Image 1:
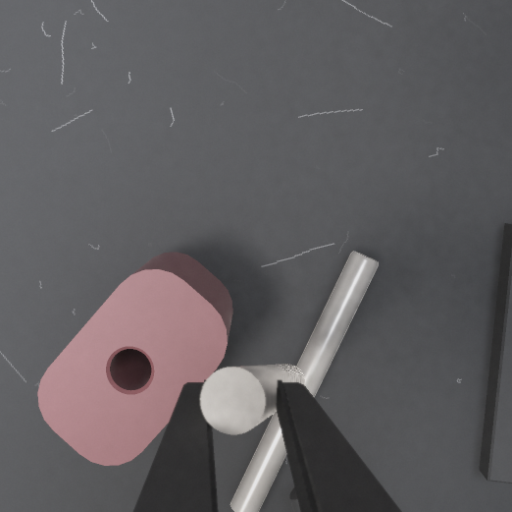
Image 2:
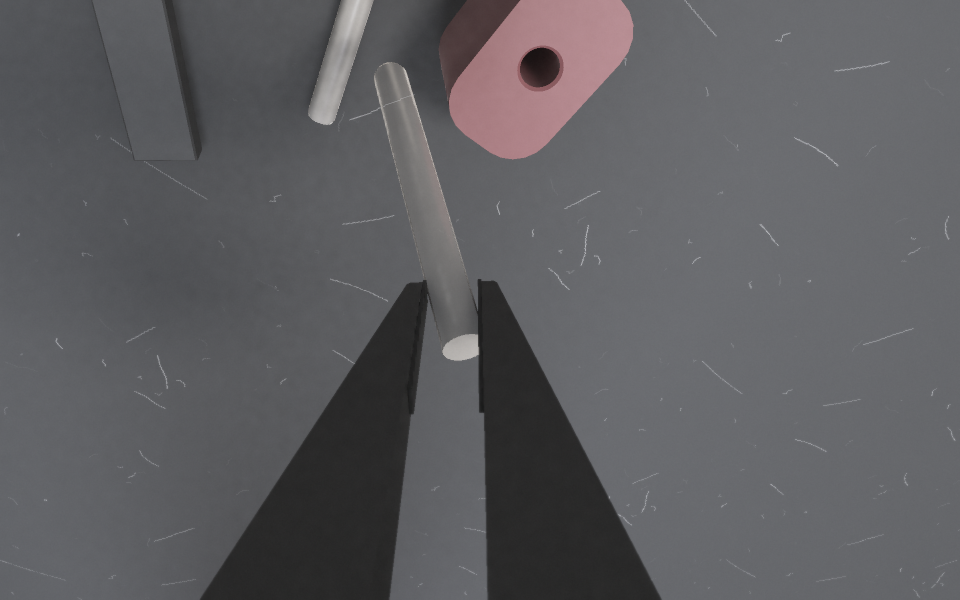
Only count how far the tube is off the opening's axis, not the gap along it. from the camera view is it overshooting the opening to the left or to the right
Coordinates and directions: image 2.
to the left
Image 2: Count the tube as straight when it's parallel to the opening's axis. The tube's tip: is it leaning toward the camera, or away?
toward
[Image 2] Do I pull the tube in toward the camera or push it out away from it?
Push it out away from the camera, 10.0 mm.
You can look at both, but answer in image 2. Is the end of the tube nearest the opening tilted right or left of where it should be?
left
